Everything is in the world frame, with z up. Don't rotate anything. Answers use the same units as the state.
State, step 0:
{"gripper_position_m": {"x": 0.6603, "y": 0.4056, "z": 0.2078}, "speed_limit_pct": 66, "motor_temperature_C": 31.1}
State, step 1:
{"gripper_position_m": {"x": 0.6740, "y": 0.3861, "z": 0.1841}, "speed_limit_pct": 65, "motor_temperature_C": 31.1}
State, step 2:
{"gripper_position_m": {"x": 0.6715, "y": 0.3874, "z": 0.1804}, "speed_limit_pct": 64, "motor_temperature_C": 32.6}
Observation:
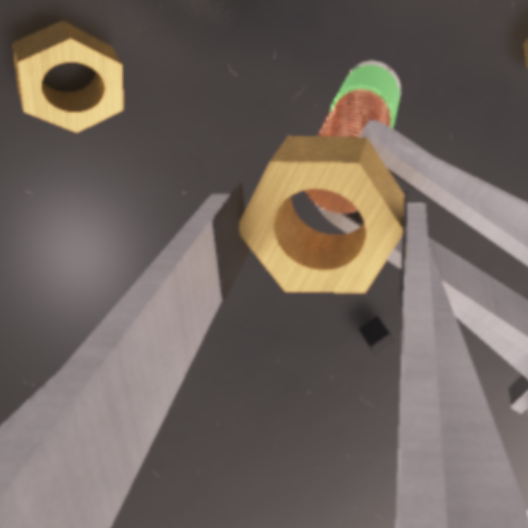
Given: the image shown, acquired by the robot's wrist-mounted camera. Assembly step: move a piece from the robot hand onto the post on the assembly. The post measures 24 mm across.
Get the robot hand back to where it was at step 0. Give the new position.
{"x": 0.6603, "y": 0.4056, "z": 0.2078}

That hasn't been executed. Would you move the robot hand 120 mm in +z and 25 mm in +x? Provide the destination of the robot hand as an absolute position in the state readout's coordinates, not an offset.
{"x": 0.6965, "y": 0.3874, "z": 0.3004}
